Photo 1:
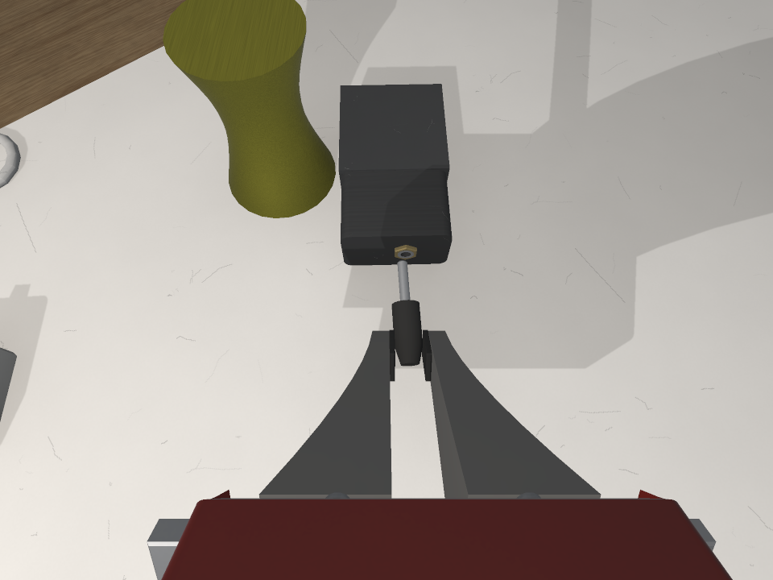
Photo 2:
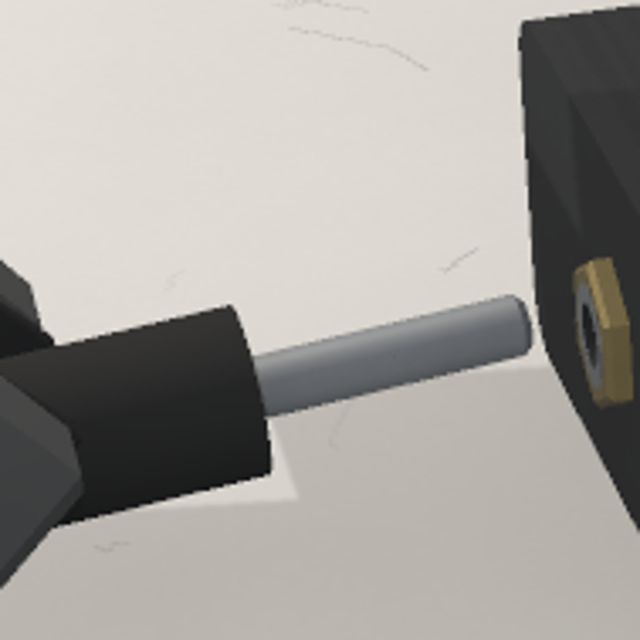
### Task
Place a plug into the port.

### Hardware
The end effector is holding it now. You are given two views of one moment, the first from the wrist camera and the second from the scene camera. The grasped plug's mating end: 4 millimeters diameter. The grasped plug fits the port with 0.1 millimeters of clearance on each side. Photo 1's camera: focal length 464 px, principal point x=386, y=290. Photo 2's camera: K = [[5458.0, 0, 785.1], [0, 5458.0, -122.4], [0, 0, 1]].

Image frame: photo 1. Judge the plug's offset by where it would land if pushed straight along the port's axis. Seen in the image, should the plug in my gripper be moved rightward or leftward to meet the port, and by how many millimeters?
Rightward, 1.5 mm
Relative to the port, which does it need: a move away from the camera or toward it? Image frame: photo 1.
away
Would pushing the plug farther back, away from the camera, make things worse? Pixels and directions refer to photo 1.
No
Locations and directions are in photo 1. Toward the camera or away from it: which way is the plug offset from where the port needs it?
Toward
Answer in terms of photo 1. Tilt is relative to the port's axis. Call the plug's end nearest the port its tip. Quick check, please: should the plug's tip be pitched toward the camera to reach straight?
No
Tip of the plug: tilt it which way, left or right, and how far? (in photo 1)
2° to the right
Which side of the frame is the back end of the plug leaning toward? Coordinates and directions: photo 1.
Right
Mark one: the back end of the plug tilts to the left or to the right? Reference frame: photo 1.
right
